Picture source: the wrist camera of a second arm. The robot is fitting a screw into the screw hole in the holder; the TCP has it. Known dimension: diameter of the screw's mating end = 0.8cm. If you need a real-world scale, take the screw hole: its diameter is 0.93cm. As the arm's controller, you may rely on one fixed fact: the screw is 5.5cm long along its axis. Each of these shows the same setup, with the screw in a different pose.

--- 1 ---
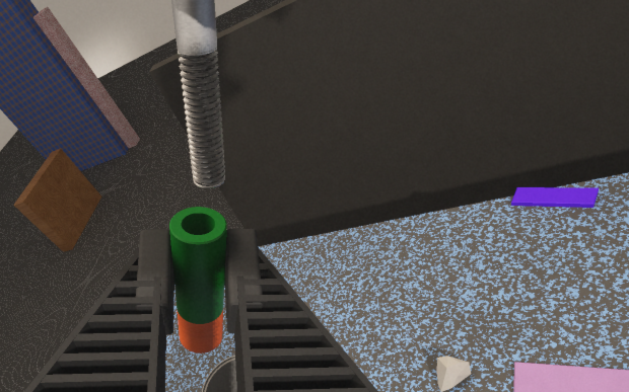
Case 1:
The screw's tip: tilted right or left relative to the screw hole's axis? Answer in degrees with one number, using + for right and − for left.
+5
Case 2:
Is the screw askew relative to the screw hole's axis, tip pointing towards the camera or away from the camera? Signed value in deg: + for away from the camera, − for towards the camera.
-3
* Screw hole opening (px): (198,223)
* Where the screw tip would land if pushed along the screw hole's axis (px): (209,229)

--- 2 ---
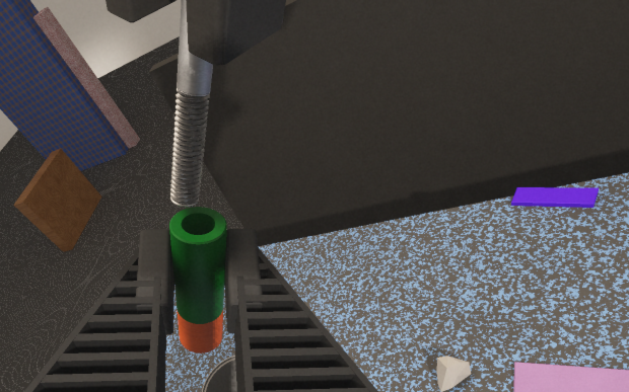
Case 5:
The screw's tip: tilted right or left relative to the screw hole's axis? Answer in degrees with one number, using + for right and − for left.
-7
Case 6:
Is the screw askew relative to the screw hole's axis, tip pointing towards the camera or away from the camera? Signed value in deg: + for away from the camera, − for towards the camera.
-6
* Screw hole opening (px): (198,223)
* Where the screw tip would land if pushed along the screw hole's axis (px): (185,209)

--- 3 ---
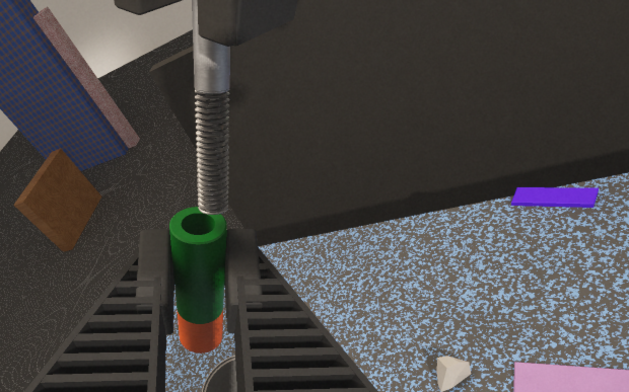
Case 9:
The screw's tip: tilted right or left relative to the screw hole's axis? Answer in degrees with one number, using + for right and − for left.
+1
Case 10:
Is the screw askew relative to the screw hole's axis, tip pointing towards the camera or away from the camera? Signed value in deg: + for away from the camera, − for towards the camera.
-12
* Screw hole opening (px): (198,223)
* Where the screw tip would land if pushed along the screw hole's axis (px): (213,225)

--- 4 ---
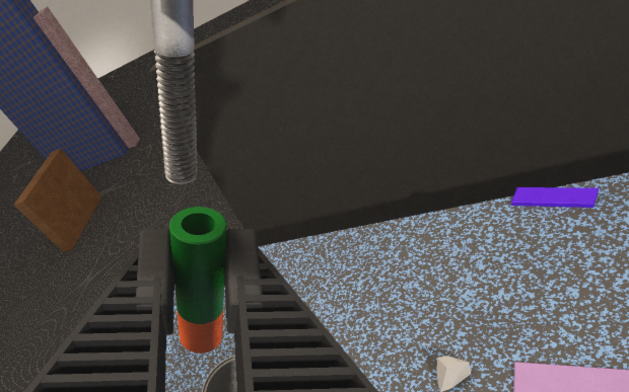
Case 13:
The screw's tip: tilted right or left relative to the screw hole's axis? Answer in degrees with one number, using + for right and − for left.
0
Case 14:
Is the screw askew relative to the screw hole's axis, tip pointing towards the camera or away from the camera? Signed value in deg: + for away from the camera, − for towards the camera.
0
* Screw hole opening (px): (198,223)
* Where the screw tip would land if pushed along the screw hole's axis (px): (184,222)

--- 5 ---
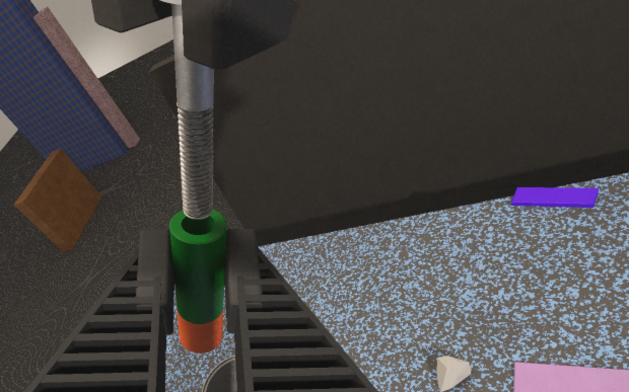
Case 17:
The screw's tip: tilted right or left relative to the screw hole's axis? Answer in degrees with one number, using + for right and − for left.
0
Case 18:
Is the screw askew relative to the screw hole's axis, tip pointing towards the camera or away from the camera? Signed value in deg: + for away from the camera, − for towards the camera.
0
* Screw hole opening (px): (198,223)
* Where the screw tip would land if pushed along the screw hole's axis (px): (198,223)

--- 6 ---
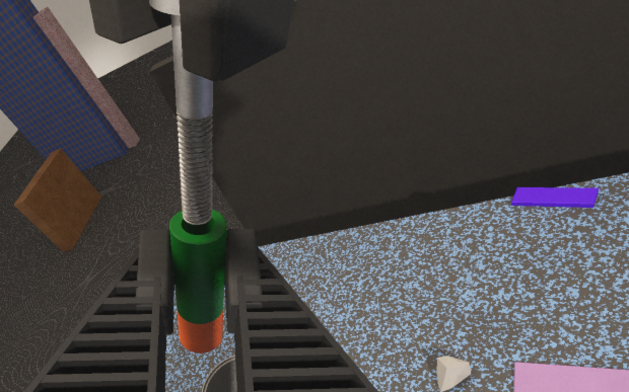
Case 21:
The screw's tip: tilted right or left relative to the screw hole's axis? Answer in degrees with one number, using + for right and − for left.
0
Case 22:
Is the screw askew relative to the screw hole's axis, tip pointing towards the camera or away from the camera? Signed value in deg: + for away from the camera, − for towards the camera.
0
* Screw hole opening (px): (198,223)
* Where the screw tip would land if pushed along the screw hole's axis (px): (197,224)

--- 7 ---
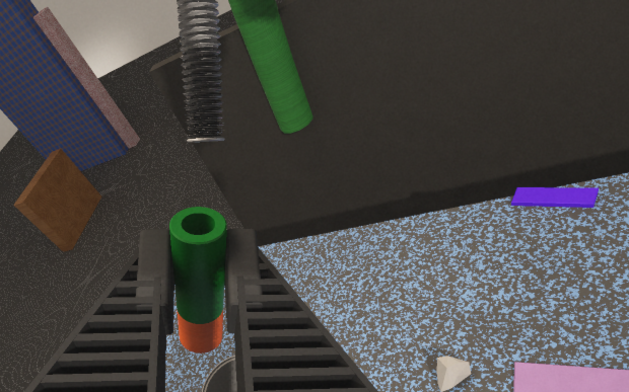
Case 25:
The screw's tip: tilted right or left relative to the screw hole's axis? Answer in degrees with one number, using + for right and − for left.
+3
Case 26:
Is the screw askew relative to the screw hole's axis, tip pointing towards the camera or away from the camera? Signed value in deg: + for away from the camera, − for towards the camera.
-30
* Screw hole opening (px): (198,223)
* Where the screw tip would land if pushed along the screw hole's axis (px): (206,248)

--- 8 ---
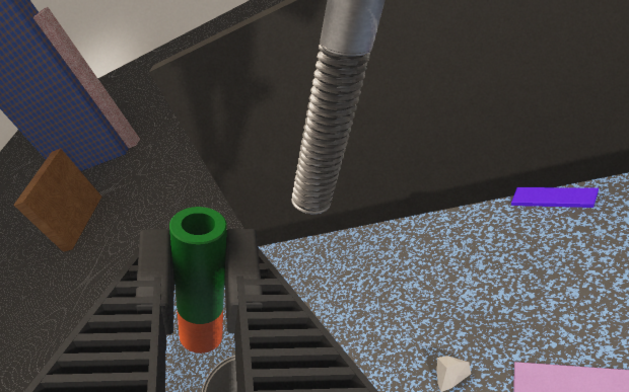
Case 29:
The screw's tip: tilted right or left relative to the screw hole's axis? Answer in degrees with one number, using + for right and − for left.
0
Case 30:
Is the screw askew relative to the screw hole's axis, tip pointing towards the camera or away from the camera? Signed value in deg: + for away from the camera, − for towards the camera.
0
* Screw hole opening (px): (198,223)
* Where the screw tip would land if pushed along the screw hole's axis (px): (293,282)
